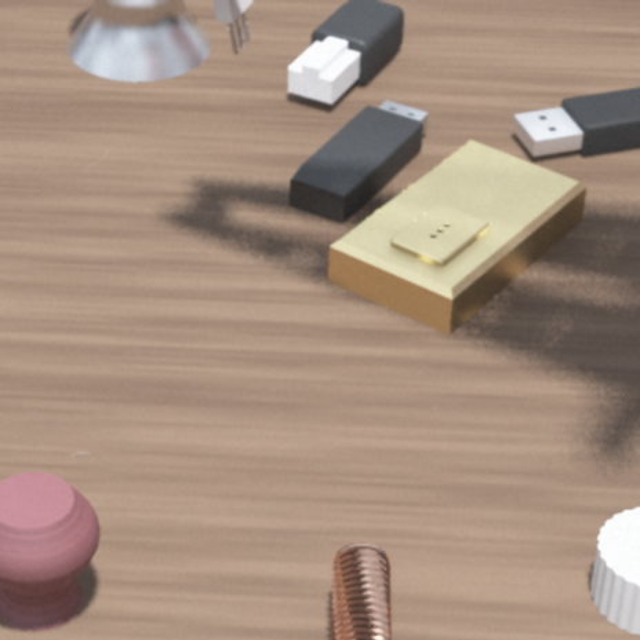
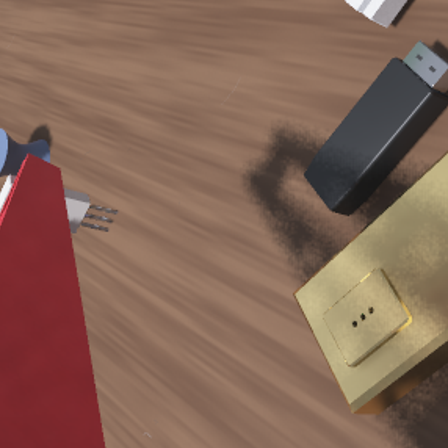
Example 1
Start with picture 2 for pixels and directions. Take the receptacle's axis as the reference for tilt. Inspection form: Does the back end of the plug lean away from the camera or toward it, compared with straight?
The back end leans 10.0° away from the camera.
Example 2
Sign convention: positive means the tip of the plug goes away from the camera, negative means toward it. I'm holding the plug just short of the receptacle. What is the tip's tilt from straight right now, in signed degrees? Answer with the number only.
-10.0
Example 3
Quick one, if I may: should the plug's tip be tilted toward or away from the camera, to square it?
Away
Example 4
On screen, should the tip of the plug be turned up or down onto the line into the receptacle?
up
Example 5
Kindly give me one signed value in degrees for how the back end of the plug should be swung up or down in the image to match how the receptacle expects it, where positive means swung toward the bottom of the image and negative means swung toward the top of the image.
+2.1°
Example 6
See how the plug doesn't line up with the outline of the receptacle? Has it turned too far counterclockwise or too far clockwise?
counterclockwise
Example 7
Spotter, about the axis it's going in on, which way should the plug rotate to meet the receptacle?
Clockwise
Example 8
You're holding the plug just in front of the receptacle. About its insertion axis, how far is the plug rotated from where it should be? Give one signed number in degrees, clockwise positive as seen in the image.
-10.5°
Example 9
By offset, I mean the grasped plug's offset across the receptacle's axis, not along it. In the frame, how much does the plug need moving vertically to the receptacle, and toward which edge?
11 mm, toward the bottom edge
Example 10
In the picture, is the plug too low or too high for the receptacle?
It's too high in the picture.
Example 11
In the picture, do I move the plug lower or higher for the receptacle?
Move it lower in the picture.
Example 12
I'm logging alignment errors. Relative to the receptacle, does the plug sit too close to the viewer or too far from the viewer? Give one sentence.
It sits too far from the viewer.
